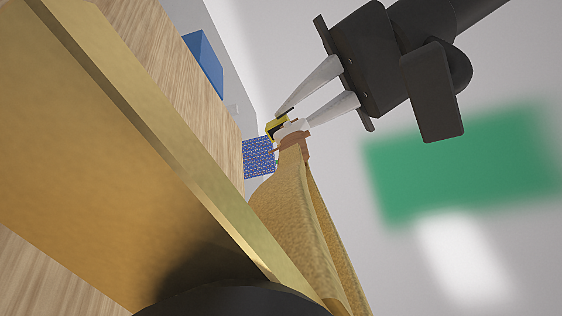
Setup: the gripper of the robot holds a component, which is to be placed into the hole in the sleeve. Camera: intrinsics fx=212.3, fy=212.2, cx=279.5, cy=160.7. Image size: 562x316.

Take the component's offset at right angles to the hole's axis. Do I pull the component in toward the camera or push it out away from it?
Push it out away from the camera, 5.5 mm.
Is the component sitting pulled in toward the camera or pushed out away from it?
Pulled in toward the camera, 5.5 mm.
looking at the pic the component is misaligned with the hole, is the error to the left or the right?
to the right
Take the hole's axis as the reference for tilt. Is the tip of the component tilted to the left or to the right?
The tip is tilted to the right.
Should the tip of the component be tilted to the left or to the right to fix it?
The tip should be tilted to the left.
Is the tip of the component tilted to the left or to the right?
The tip is tilted to the right.
